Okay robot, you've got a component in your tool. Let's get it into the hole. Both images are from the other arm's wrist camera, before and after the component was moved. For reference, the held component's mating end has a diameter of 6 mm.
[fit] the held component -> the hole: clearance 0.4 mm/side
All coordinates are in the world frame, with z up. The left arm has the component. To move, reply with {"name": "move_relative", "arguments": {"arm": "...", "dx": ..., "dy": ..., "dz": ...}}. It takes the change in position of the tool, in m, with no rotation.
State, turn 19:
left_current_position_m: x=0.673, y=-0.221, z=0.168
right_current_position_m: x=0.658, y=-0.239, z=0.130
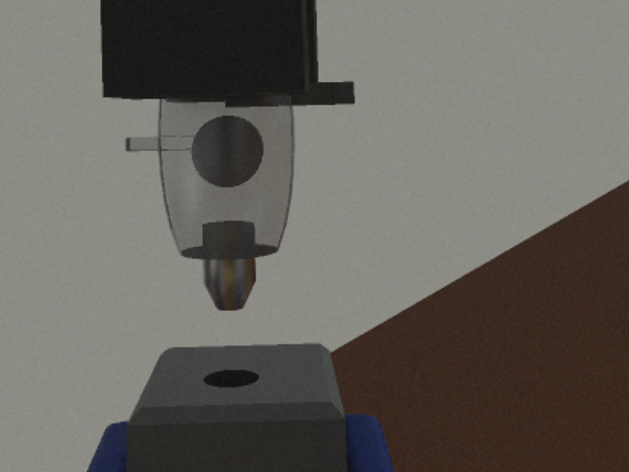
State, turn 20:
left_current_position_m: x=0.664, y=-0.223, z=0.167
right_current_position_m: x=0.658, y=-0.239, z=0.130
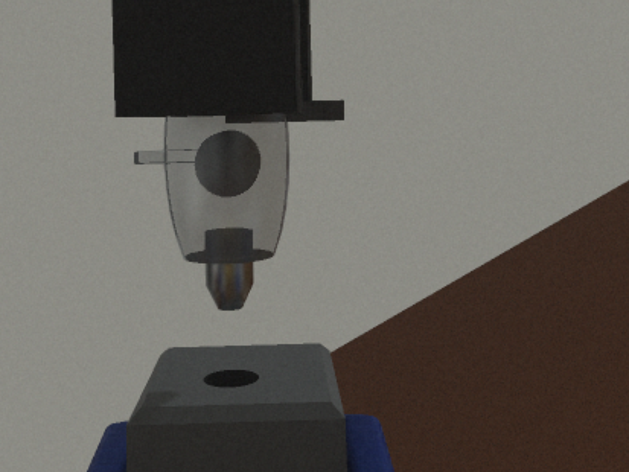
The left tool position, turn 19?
x=0.673, y=-0.221, z=0.168
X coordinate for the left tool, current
0.664 m
